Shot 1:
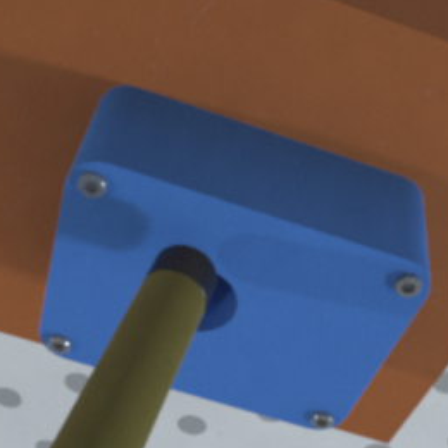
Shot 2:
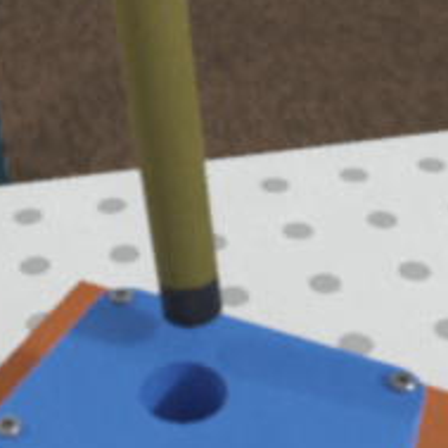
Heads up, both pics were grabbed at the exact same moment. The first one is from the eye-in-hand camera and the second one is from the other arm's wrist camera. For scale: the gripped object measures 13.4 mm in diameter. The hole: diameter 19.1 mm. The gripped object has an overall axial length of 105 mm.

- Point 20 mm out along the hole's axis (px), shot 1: [183, 363]
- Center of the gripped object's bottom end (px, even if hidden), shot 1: [186, 270]
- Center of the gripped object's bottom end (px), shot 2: [193, 314]
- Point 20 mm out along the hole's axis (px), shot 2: [181, 319]
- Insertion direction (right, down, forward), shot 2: [0.03, 0.75, 0.66]
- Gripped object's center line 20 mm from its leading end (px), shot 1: [158, 328]
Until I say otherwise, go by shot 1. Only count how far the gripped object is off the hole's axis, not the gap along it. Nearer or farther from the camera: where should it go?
farther
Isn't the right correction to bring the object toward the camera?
No
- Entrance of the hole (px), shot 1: [195, 300]
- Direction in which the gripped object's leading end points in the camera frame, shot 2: [0.14, 0.82, 0.56]
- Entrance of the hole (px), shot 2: [183, 391]
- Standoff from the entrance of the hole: 8.8 mm
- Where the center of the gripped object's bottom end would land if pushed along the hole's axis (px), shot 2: [193, 344]
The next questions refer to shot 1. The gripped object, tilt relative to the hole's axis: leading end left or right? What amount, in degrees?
8° right
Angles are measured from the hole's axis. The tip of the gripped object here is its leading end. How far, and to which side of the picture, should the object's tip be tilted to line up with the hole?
8° to the left
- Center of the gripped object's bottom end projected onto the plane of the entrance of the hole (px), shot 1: [192, 244]
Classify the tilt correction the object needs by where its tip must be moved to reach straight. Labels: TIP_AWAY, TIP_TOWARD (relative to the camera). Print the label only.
TIP_TOWARD
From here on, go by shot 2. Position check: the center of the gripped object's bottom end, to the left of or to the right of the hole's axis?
Right
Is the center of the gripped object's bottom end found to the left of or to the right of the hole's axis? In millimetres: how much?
2.4 mm right
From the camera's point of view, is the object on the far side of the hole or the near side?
The far side
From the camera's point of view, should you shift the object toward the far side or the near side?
The near side
